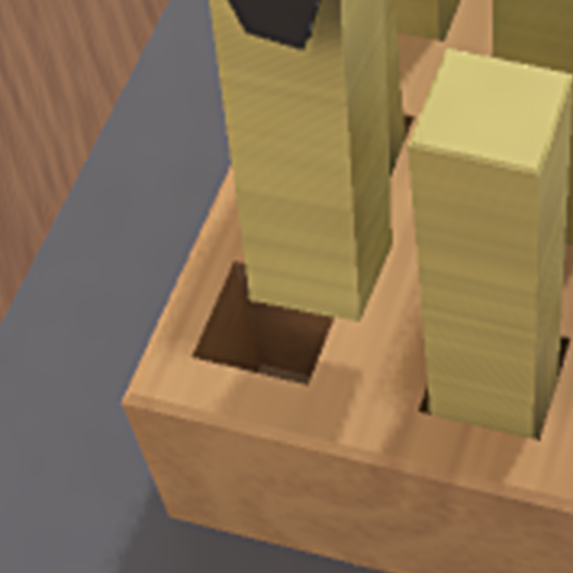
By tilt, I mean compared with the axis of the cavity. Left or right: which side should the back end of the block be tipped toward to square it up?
Left
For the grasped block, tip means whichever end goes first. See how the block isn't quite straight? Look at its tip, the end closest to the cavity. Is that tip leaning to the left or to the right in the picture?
Left
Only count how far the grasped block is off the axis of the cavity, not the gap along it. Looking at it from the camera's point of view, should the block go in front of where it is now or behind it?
behind
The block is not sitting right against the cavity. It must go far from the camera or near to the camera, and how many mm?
Far from the camera, by 7 mm.
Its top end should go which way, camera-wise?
Toward the camera.
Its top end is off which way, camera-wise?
Away from the camera.
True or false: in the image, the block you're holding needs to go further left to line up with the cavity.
True
